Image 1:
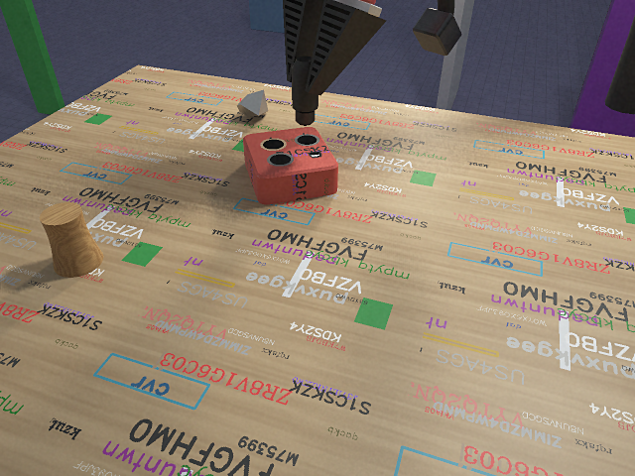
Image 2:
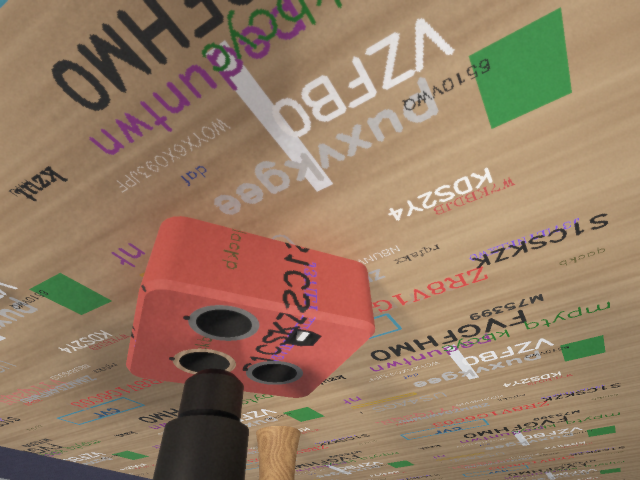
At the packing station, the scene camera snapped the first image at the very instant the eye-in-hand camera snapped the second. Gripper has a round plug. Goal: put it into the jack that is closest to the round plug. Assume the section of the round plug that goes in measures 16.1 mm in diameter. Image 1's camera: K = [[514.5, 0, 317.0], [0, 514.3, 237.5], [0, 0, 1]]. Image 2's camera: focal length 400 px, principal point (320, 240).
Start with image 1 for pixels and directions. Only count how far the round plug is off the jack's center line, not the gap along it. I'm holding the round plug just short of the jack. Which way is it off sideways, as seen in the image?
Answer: Left.
